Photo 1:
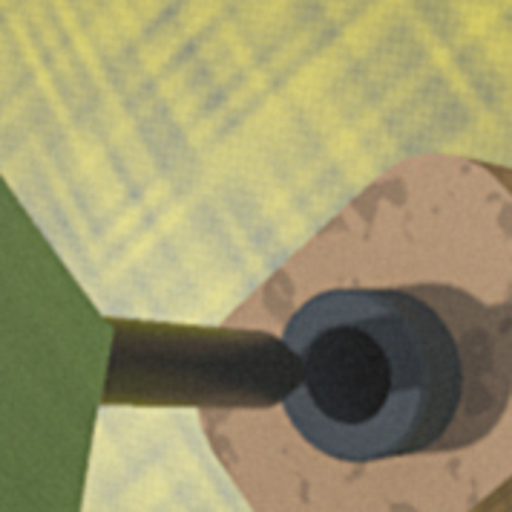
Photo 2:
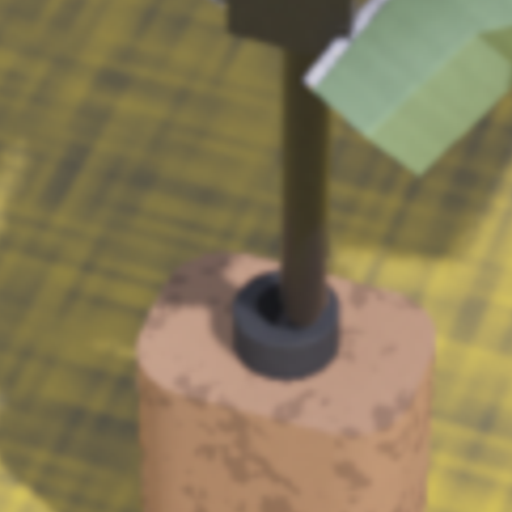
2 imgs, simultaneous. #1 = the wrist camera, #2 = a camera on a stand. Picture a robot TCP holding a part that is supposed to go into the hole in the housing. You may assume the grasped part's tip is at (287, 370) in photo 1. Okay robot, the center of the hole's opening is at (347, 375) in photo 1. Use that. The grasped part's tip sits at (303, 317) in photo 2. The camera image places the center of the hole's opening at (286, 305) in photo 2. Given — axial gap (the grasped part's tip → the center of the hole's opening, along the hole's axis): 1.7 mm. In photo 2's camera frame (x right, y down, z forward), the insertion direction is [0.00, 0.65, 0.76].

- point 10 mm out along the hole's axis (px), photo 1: (272, 380)
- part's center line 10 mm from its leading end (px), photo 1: (199, 366)
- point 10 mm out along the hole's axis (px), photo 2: (287, 241)
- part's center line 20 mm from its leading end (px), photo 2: (305, 197)
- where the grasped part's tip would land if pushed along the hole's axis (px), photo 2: (303, 327)
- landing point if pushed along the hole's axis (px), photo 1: (299, 370)

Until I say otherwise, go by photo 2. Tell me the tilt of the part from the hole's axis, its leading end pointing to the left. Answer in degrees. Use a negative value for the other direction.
0

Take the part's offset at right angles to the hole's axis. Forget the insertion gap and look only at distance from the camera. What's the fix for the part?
Move it away from the camera.

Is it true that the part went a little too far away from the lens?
No

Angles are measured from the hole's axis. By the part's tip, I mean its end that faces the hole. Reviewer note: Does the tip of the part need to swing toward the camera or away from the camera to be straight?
The tip needs to swing 5° toward the camera.

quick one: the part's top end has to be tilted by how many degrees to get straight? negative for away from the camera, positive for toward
-5°

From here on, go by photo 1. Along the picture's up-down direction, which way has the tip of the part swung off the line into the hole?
Downward

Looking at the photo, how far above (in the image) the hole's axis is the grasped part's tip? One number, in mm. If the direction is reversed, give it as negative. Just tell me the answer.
+0.6
